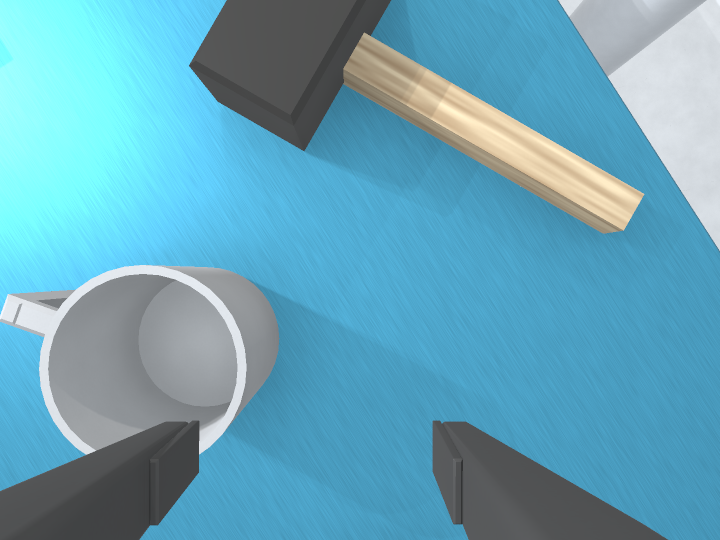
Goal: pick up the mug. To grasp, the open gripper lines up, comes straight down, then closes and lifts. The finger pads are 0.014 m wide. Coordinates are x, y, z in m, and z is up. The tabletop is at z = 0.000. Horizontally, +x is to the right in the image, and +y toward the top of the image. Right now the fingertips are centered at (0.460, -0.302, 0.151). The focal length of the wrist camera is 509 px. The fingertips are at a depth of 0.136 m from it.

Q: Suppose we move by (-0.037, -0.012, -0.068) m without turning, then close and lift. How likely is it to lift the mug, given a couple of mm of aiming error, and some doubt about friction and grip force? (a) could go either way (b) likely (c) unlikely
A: a
